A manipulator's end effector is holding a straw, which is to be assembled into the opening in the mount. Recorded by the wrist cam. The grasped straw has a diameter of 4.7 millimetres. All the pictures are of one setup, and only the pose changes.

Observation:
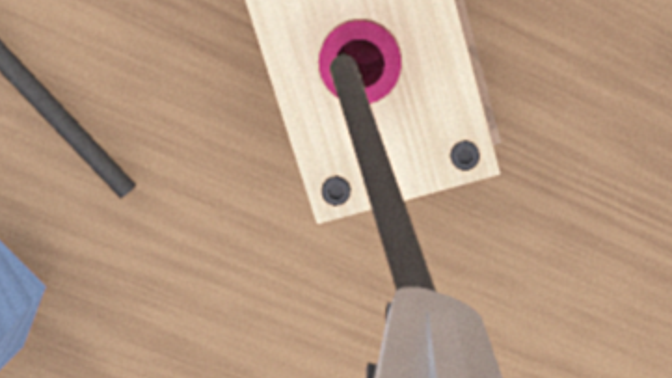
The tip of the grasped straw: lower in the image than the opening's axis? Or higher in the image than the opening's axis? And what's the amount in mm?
0.9 mm higher
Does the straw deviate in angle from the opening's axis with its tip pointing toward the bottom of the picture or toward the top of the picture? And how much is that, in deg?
14° up
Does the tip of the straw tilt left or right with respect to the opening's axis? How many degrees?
10° left

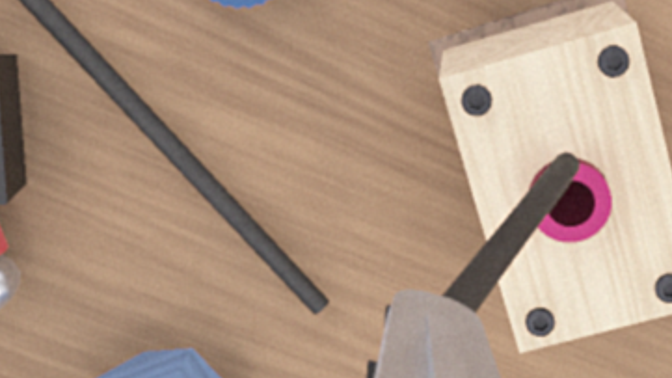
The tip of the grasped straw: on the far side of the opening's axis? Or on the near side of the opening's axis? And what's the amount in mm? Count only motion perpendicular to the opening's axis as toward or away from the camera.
8.6 mm to the near side
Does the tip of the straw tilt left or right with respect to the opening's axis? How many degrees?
16° right

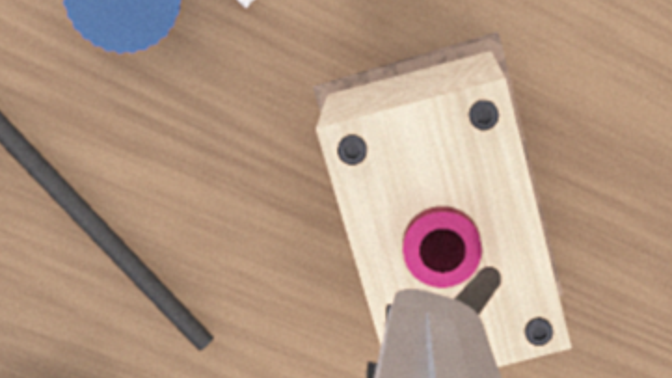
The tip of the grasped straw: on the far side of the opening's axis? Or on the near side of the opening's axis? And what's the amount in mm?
3.9 mm to the far side
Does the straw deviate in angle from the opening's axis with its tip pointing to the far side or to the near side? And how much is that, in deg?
14° to the far side
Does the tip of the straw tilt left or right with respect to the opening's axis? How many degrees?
8° right
